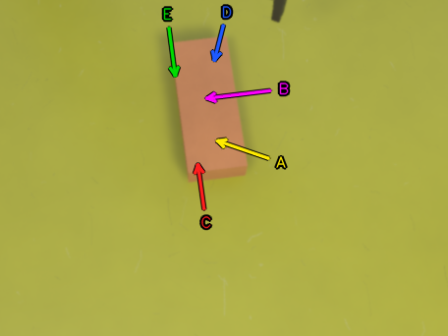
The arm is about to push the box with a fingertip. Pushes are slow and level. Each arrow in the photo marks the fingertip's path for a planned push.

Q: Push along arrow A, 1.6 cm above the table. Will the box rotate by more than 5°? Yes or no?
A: Yes
